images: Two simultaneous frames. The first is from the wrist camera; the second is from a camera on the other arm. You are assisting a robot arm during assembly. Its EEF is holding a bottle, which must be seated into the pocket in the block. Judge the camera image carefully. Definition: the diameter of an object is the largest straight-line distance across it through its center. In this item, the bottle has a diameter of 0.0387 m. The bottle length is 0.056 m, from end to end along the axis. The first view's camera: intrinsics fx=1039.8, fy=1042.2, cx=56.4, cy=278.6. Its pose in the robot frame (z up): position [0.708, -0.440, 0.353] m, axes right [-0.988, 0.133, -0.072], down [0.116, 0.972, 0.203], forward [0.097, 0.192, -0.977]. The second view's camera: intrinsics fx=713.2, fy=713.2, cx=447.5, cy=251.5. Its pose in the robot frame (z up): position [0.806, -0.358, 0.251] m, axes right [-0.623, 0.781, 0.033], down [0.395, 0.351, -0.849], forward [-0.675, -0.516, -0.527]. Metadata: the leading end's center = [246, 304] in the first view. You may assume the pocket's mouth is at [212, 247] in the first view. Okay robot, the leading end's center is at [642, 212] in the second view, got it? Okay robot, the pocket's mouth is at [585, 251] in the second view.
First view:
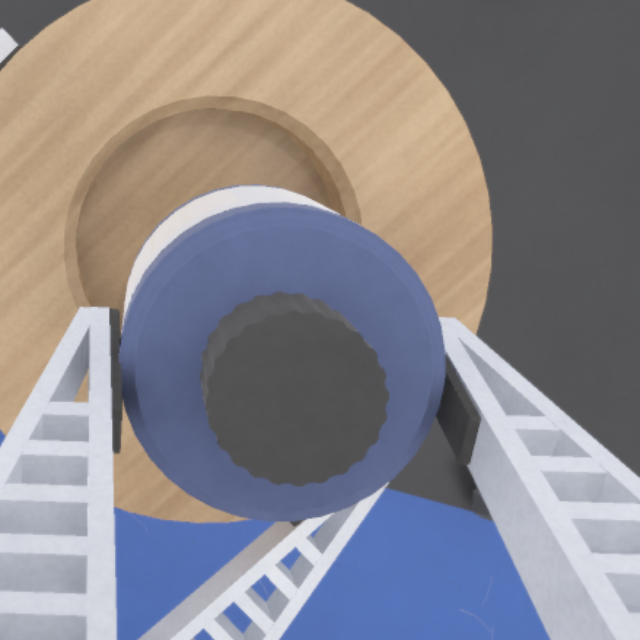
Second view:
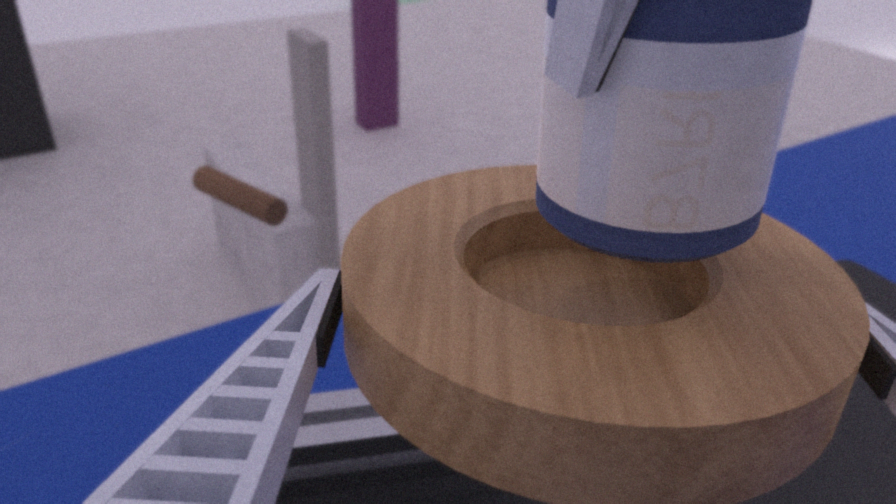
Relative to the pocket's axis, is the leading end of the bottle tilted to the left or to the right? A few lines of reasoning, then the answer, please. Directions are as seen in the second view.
Leading end at [642, 212]
30 mm back along its center line: [667, 44]
If it were straight, that would be at [673, 43]
The difference has a component of 6.8 px to the left
At about 6.48 px/mm, that's 6.8 / 6.48 = 1.0 mm
Its tail end leans asin(1.0 / 30) = 2° that way, so its leading end points to the right
Answer: right
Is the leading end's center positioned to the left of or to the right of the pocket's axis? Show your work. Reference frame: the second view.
Leading end at [642, 212], pocket at [585, 251]
Gap along the axis ≈ 9.6 mm
Pushed straight in, it lands at [634, 259]
Its miss has a component of 49.5 px to the right
Scale that way ≈ 5.45 px/mm
Offset = 49.5 / 5.45 = 9.1 mm
Answer: right
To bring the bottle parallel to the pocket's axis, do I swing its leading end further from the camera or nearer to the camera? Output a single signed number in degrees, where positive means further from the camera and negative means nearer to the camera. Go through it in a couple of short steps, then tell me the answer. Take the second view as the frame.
Leading end at [642, 212]
30 mm back along its center line: [667, 44]
If it were straight, that would be at [673, 43]
The difference has a component of 1.8 px nearer to the camera
At about 1.24 px/mm, that's 1.8 / 1.24 = 1.5 mm
Its tail end leans asin(1.5 / 30) = 3° that way, so its leading end points further from the camera
Answer: -3
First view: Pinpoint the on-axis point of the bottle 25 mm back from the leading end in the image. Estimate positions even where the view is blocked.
[264, 338]
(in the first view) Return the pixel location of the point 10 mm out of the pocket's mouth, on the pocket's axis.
[220, 255]
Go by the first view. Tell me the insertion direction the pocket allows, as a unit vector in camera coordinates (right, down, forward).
[0.02, -0.16, 0.99]
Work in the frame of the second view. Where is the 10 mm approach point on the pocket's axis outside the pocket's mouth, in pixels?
[592, 203]
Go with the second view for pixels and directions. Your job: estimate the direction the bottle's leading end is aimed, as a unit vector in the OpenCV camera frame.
[0.01, 0.86, 0.51]
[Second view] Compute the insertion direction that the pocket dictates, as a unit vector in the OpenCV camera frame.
[-0.04, 0.88, 0.47]
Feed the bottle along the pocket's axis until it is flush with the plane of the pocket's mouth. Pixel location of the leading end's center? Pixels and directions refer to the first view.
[238, 294]
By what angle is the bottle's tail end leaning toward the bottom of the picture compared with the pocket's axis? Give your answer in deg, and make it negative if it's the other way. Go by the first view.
0
